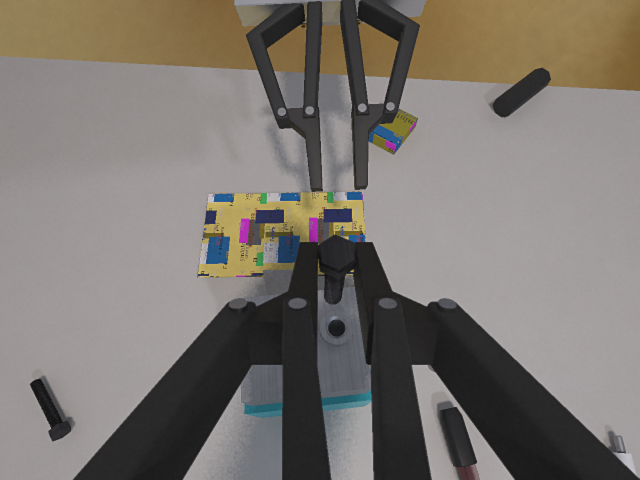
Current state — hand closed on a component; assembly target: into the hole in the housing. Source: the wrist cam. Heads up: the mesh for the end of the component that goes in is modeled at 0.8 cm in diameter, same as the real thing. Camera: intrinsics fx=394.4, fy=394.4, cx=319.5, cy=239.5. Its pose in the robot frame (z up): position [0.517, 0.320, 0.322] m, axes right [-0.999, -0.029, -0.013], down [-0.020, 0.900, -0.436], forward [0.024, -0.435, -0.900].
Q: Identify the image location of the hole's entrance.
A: (336, 327)

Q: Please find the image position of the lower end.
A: (332, 296)

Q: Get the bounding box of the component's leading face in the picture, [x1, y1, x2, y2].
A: [324, 288, 341, 304]

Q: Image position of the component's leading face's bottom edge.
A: (333, 304)

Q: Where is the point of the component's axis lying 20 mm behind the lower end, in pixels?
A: (334, 280)

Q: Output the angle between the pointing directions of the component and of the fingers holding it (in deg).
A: 52.4

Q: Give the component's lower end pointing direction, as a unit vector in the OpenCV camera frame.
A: [0.00, 0.44, 0.90]

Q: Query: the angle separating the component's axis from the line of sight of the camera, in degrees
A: 17.8

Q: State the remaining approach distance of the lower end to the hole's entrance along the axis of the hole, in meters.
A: Hard to tell when looking along the axis: about 0.041 to 0.064 m. A side view would settle it.

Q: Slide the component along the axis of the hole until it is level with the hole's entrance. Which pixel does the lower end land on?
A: (331, 321)

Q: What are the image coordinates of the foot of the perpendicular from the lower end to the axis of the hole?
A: (339, 303)

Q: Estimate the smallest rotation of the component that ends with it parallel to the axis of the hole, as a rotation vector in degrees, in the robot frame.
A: [0, 1, 0]

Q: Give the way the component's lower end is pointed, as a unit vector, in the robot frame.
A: [0.01, 0.00, -1.00]

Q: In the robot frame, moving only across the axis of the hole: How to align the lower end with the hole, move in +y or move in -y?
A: +y

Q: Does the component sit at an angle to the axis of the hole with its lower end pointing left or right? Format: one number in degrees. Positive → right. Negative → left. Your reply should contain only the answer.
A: -0.7

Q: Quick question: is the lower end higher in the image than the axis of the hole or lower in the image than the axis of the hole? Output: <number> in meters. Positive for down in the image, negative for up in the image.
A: -0.003

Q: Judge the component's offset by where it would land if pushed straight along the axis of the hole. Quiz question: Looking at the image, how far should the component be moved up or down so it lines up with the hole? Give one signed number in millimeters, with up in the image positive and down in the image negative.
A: -3 mm
